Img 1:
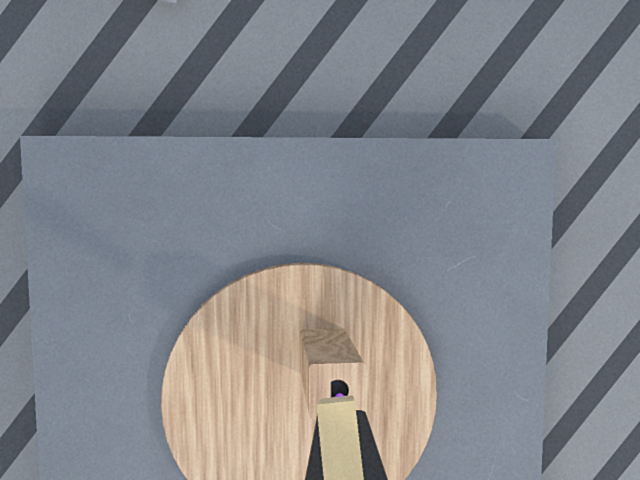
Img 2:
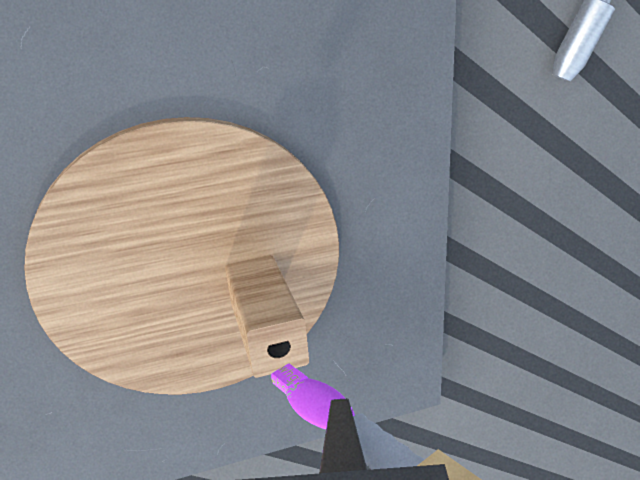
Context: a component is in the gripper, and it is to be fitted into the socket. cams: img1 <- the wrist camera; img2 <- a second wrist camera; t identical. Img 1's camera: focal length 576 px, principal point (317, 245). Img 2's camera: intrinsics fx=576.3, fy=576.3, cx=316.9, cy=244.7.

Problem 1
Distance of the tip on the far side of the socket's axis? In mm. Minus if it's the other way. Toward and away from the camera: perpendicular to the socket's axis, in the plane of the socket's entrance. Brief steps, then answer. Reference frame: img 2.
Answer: Img 2: tip at (281, 373), socket at (279, 348)
Img 1: tip at (342, 411), socket at (337, 390)
Let g be the gap along the axis, d the offset away from img 2's camera, and s the offset to the right in img 2
s ≈ -1.9 mm
In img 2 it looks 6.9 mm out along the axis: 0.62 g + 0.78 d + 0.01 s = 6.9
In img 1 it looks -0.9 mm across the axis (right is positive): 0.99 d + 0.15 s = -0.9
Solving: g = 11.9 mm, d = -0.6 mm
So: -0.6
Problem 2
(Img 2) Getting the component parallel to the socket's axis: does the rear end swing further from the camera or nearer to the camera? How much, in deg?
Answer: 5 degrees further
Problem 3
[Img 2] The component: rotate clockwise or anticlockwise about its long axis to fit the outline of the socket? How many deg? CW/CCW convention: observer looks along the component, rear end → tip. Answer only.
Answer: 5 degrees clockwise
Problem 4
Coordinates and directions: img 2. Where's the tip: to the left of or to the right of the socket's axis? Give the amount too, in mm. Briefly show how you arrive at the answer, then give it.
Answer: Tip at (281, 373), socket at (279, 348)
Gap along the axis ≈ 11.8 mm
Pushed straight in, it lands at (272, 349)
Its miss has a component of 6.4 px to the left
Scale that way ≈ 3.31 px/mm
Offset = 6.4 / 3.31 = 1.9 mm
So: 1.9 mm left
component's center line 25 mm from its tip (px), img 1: (341, 419)
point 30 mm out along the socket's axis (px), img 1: (352, 431)
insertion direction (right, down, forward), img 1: [-0.10, -0.11, 0.99]
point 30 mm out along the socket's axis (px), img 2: (305, 415)
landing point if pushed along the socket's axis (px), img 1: (336, 397)
